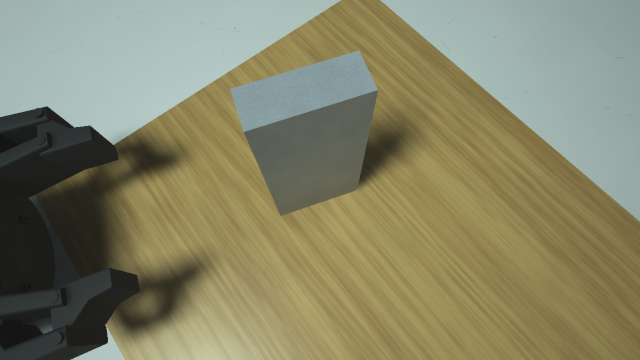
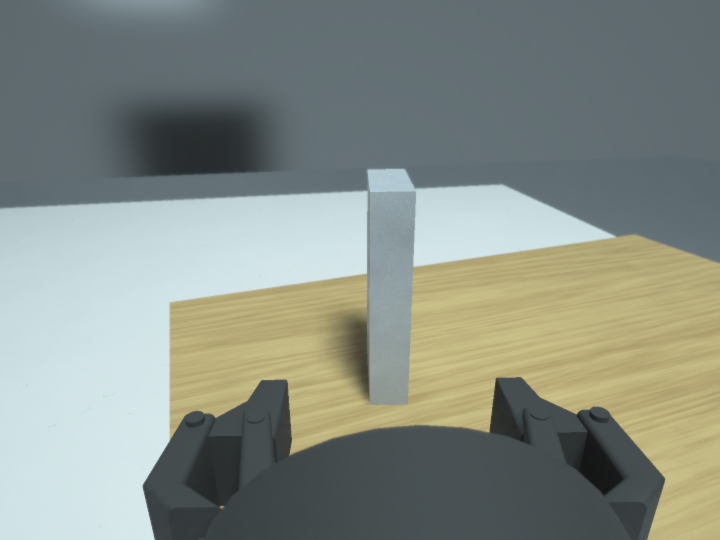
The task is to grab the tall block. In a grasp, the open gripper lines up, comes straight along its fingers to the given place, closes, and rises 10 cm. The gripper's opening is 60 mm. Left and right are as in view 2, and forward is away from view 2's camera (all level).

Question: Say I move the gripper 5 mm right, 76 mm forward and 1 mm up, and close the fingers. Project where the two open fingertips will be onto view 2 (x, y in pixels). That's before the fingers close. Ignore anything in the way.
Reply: [323, 298] and [459, 296]

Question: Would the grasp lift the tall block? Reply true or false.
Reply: true

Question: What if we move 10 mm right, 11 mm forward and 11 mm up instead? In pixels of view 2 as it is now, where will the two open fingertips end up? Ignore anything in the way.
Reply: [325, 359] and [518, 357]

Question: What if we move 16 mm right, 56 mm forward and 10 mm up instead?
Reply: [346, 299] and [497, 298]

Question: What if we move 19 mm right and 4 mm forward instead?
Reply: [354, 404] and [552, 401]

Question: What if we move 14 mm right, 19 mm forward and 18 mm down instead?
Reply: [341, 419] and [514, 417]
